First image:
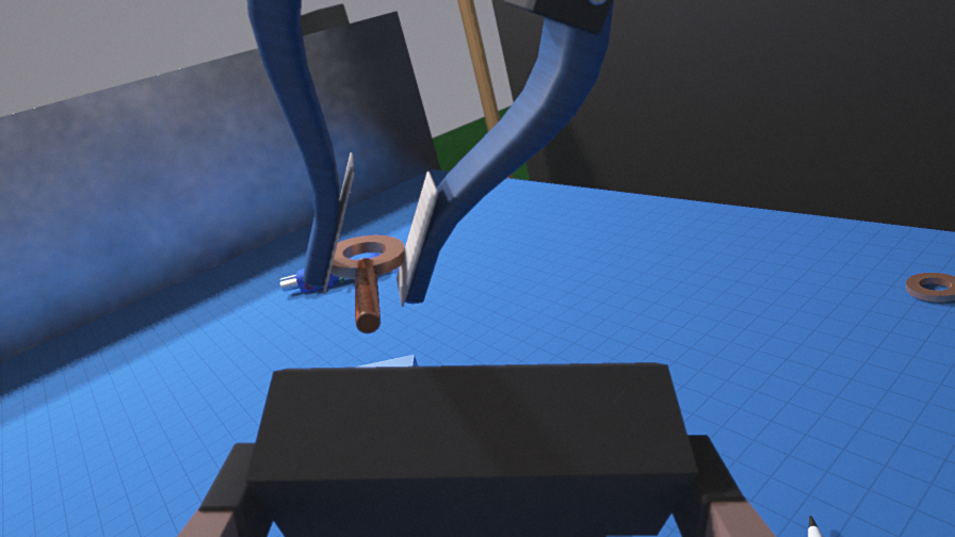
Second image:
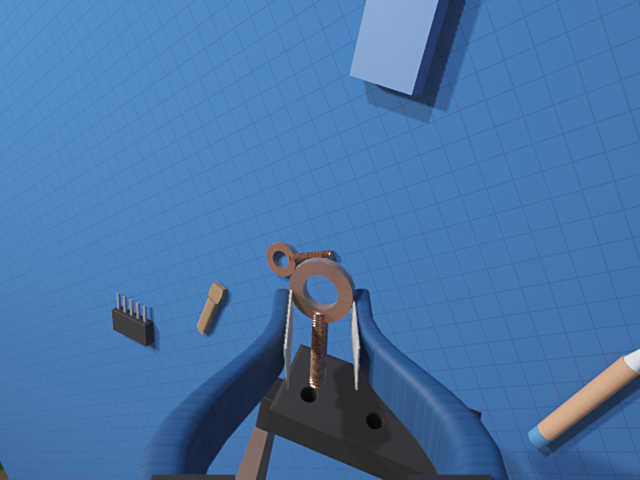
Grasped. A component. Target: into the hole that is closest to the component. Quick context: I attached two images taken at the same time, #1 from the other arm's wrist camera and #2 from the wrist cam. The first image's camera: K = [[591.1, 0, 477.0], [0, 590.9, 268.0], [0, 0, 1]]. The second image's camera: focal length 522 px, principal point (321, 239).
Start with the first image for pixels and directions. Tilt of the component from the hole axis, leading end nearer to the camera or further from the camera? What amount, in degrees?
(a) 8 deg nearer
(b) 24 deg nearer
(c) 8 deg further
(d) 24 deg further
b

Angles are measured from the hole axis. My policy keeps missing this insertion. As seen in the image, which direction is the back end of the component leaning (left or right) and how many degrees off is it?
Left, 4 degrees

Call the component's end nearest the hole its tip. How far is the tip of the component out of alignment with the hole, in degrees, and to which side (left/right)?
4 degrees, right

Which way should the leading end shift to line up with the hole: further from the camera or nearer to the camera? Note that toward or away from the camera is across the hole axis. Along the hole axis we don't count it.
Further
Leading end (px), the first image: (368, 323)
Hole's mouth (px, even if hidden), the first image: (346, 391)
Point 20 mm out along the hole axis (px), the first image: (357, 317)
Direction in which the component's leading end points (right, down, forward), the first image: [0.18, 0.41, -0.89]
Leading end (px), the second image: (317, 383)
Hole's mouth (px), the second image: (309, 394)
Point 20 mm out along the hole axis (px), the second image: (312, 370)
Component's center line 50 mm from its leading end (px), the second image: (323, 262)
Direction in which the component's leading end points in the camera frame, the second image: [-0.04, 0.91, 0.40]
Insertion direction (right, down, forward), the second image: [-0.07, 0.67, 0.74]
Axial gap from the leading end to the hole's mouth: 16.5 mm
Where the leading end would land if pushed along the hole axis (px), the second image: (314, 402)
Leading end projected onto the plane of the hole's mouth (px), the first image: (359, 385)

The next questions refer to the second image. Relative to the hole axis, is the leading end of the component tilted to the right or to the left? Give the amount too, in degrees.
Right, 4 deg

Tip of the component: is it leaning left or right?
Right.
